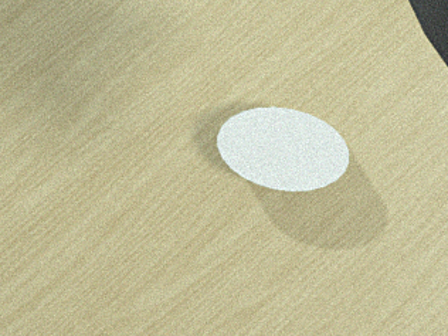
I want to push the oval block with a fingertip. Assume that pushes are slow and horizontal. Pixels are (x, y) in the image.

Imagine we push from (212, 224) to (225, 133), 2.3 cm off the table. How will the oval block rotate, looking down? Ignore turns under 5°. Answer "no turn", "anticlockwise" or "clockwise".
clockwise
